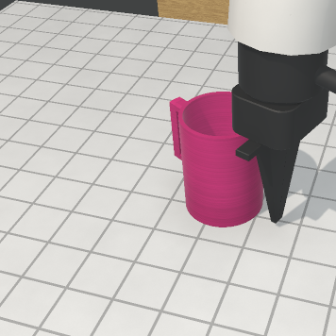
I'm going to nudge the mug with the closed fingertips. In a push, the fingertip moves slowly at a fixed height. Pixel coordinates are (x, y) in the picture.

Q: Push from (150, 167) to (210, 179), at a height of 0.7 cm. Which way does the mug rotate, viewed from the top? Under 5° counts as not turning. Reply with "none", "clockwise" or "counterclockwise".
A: clockwise
